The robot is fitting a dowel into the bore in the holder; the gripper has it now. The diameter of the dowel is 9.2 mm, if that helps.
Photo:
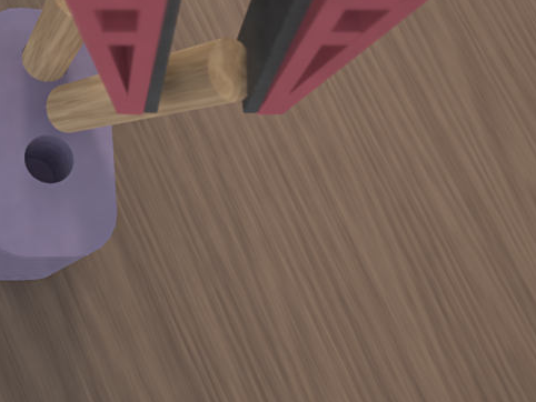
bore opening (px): (49, 158)
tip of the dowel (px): (66, 108)
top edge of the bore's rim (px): (49, 134)
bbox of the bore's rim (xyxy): [24, 134, 73, 183]
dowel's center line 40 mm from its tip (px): (222, 71)
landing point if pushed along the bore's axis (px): (64, 112)
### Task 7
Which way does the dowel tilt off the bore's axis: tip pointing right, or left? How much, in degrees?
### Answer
left, 20°
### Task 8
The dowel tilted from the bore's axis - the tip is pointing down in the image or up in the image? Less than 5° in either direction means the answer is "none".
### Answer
up
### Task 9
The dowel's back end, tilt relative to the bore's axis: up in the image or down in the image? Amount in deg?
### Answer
down, 9°
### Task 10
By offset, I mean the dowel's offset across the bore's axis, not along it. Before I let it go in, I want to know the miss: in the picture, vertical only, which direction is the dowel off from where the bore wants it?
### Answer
Up
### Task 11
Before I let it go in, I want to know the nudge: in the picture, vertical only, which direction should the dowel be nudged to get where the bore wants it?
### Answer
Down
